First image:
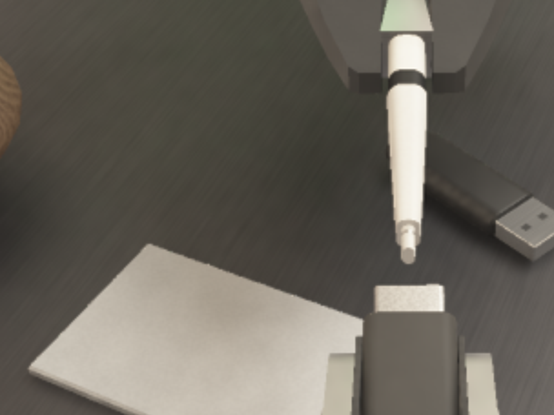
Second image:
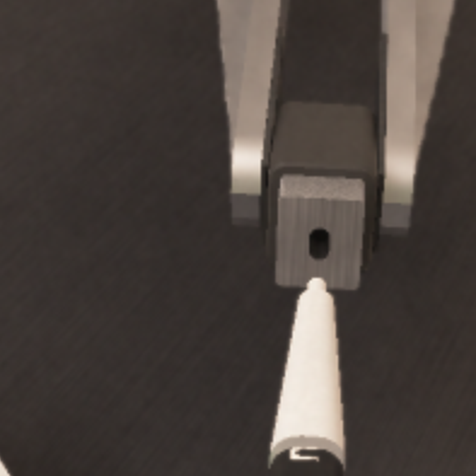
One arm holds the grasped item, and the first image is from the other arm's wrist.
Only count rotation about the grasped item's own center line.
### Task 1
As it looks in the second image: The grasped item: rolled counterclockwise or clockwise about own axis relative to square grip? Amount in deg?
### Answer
0°
